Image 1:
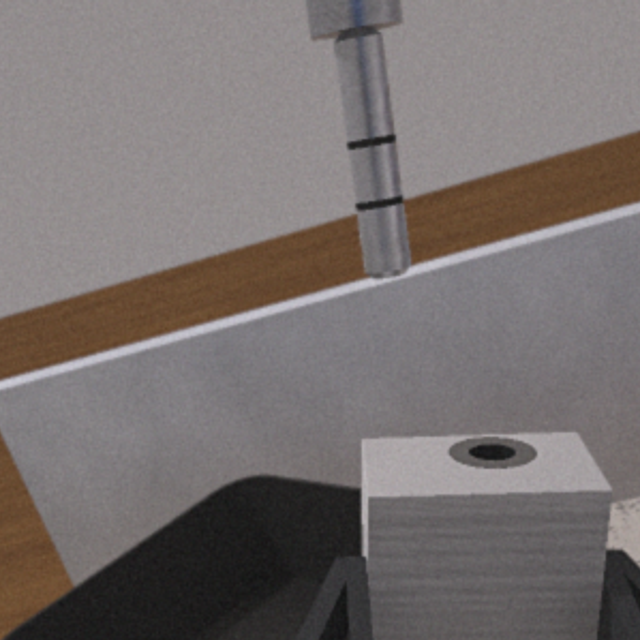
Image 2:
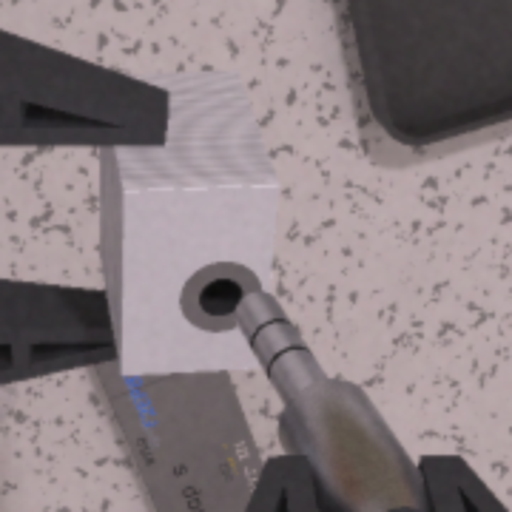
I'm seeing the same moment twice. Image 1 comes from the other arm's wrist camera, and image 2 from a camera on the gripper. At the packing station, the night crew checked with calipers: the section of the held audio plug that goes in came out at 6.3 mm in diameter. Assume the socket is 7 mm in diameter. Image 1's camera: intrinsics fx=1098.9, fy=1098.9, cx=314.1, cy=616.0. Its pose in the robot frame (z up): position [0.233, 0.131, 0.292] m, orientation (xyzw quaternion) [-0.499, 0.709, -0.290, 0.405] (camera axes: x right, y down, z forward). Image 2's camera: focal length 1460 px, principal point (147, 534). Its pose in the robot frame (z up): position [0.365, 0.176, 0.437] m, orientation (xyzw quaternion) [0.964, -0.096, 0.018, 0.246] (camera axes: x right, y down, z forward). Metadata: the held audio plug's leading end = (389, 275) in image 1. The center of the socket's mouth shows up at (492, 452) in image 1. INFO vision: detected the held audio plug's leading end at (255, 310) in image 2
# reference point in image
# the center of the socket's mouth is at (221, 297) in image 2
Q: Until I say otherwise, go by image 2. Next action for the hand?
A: Swing the held audio plug's rear end 8° left and 6° to the far side, pivoting on its tip. Shift the held audio plug 4 mm left and 15 mm to the far side. Then push it straight in.
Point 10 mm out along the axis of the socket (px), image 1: (495, 386)
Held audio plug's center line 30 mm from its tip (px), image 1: (356, 30)
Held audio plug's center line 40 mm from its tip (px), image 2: (353, 467)
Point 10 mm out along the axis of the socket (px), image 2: (231, 334)
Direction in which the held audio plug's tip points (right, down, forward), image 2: [-0.22, -0.57, 0.79]
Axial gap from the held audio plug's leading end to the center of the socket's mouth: 26 mm
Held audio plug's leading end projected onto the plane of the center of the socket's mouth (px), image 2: (224, 209)
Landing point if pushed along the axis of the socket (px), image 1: (388, 456)
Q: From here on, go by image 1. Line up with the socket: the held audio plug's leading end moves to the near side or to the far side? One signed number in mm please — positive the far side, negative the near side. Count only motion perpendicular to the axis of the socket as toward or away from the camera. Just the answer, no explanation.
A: +2
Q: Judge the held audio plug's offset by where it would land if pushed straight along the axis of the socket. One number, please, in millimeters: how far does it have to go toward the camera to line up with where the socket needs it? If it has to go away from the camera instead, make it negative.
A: -2 mm
